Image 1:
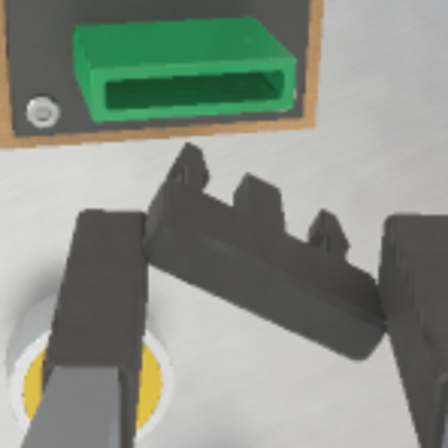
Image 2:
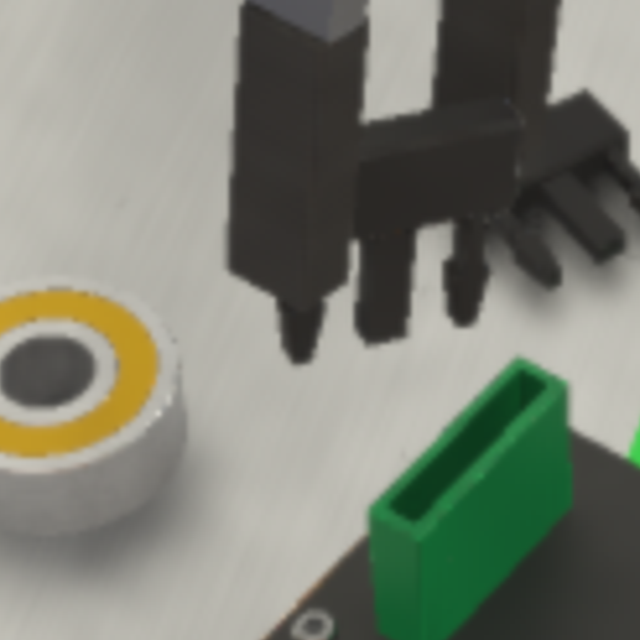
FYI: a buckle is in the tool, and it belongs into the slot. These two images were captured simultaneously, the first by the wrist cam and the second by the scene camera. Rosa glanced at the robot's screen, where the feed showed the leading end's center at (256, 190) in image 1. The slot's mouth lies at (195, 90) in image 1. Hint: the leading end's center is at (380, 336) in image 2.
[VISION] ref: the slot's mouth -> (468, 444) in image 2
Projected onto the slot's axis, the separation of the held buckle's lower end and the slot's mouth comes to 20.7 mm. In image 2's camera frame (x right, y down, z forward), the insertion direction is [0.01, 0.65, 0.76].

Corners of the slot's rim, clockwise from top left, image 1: (103, 80), (284, 69), (283, 99), (104, 111)
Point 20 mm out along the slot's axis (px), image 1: (223, 131)
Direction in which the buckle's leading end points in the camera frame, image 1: [0.05, -0.48, 0.88]
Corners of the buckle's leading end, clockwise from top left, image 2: (280, 347), (463, 306), (478, 325), (293, 366)
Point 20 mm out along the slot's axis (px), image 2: (463, 347)
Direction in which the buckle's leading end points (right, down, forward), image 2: [-0.11, 0.77, 0.62]
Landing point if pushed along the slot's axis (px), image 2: (388, 437)
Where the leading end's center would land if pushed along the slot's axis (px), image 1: (224, 143)
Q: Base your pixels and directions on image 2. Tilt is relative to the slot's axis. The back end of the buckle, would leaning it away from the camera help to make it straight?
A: No
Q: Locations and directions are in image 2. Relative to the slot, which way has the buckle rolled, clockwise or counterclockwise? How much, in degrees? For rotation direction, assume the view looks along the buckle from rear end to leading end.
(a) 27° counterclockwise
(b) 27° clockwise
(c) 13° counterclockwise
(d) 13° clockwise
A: b
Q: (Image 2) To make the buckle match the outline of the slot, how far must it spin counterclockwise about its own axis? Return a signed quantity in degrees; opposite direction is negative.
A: +27
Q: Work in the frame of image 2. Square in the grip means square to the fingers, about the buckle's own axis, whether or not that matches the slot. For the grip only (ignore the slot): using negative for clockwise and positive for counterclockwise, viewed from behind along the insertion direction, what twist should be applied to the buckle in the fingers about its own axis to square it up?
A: 27°
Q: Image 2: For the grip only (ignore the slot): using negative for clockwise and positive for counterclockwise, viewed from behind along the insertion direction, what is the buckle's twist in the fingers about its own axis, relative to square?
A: -27°
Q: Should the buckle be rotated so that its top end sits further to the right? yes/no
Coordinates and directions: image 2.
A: no
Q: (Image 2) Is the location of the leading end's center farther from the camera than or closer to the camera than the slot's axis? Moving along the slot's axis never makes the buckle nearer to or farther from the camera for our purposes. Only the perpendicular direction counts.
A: Farther
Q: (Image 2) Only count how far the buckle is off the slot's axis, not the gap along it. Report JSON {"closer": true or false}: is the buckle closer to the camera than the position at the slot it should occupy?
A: {"closer": false}
